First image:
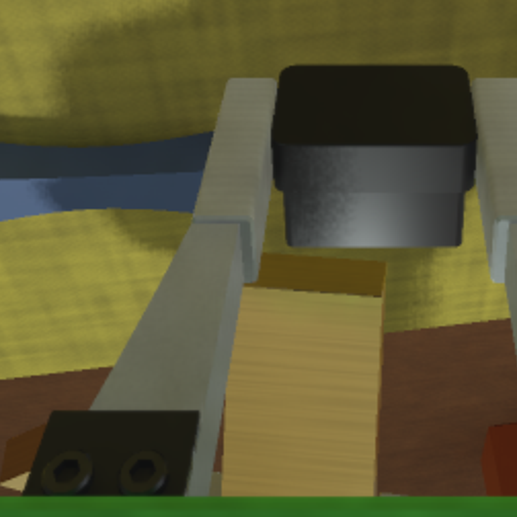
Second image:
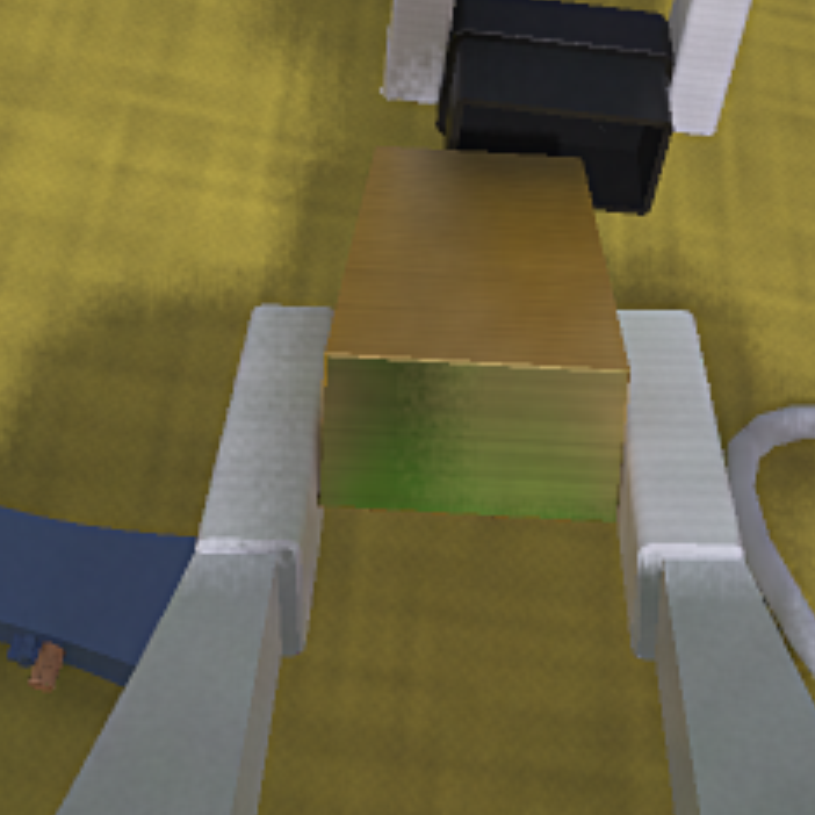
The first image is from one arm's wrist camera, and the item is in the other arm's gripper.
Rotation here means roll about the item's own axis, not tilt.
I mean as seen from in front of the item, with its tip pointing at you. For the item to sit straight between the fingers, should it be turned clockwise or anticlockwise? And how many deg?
clockwise, 3 deg
